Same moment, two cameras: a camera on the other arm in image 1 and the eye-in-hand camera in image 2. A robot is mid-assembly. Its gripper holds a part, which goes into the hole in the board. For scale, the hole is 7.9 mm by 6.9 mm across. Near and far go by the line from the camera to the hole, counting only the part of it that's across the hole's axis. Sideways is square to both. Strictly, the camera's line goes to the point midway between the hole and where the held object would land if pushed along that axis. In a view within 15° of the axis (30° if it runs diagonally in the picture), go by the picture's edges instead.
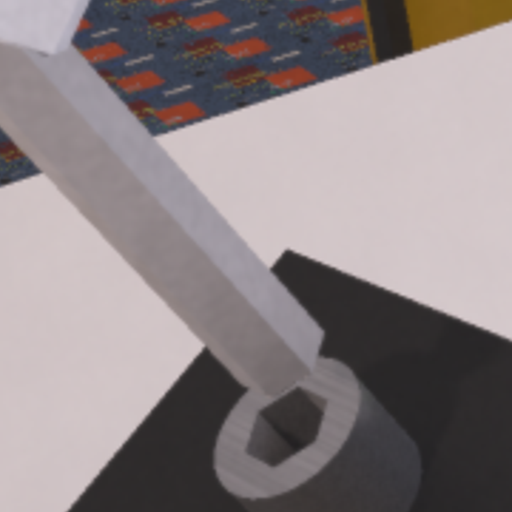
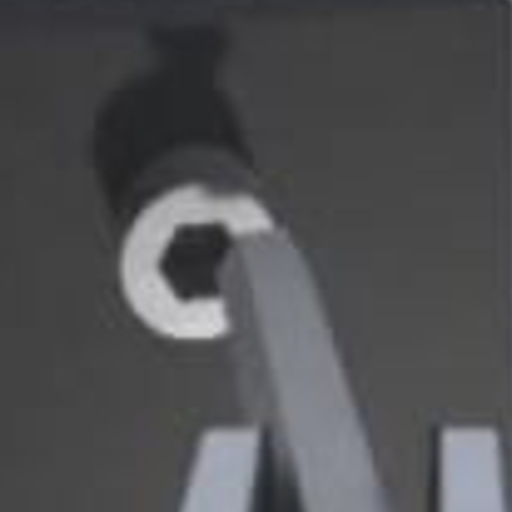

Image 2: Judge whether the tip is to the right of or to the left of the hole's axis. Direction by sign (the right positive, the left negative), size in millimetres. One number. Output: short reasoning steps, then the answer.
Tip at (261, 266), hole at (201, 261)
Gap along the axis ≈ 7.8 mm
Pushed straight in, it lands at (251, 230)
Its miss has a component of 56.4 px to the right
Scale that way ≈ 11.77 px/mm
Offset = 56.4 / 11.77 = 4.8 mm
So: 4.8
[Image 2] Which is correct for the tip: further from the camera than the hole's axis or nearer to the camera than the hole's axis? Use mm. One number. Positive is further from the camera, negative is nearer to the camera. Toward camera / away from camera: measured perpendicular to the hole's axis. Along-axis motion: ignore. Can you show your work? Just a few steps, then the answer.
Image 2: tip at (261, 266), hole at (201, 261)
Image 1: tip at (286, 361), hole at (286, 426)
Let g be the gap along the axis, d the offset away from image 2's camera, and s the offset to the right in image 2
s ≈ 4.8 mm
In image 2 it looks 1.5 mm out along the axis: 0.39 g + 0.92 d - 0.04 s = 1.5
In image 1 it looks 3.6 mm out along the axis: 0.77 g - 0.26 d - 0.58 s = 3.6
Solving: g = 7.8 mm, d = -1.5 mm
So: -1.5
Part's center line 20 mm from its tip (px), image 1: (136, 197)
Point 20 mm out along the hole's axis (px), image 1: (143, 273)
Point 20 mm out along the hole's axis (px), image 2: (220, 369)
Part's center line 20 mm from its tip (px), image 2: (291, 380)
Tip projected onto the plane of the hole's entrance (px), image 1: (338, 419)
